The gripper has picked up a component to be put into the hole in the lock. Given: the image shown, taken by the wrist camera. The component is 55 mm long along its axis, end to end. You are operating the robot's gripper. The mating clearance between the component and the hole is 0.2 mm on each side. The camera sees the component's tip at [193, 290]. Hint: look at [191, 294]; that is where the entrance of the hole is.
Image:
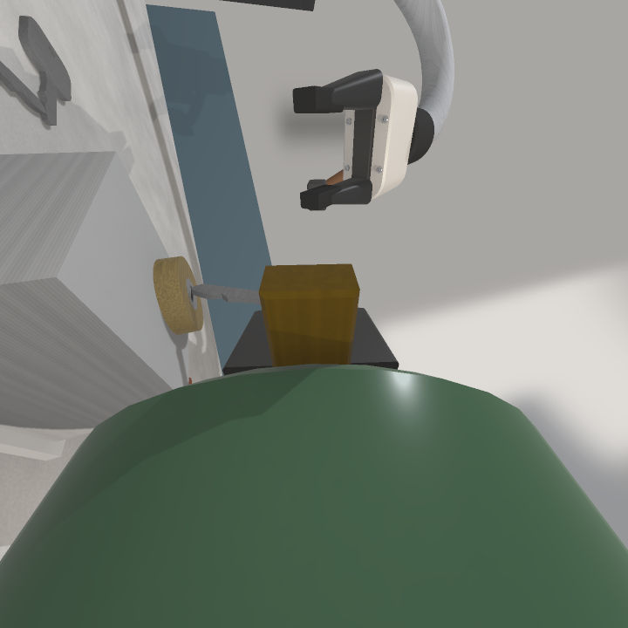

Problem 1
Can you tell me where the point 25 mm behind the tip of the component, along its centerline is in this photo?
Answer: [256, 298]

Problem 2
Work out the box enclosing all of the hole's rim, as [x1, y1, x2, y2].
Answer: [190, 285, 193, 303]

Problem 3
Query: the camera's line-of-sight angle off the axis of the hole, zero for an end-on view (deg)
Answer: 78 degrees

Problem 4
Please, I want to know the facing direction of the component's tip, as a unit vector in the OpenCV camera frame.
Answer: [-0.99, -0.13, -0.04]

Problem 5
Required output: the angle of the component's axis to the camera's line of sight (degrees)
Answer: 65 degrees

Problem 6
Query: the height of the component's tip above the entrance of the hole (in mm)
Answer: 1.6 mm

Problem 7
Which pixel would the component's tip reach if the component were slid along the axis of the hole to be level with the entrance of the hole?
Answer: [188, 290]

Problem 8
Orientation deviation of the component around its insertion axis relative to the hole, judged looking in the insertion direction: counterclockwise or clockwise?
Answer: clockwise

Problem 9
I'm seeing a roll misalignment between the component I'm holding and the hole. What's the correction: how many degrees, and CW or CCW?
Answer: 11° CCW

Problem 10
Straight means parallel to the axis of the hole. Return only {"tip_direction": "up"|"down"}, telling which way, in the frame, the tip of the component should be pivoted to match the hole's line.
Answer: {"tip_direction": "down"}

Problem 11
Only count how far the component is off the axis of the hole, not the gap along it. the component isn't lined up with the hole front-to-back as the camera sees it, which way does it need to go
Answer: back, away from the camera

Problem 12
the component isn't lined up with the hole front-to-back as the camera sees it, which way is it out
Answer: forward, toward the camera

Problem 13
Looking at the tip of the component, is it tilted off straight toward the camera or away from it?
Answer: Away

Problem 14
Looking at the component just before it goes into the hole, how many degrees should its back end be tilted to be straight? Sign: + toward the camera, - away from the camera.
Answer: -15°
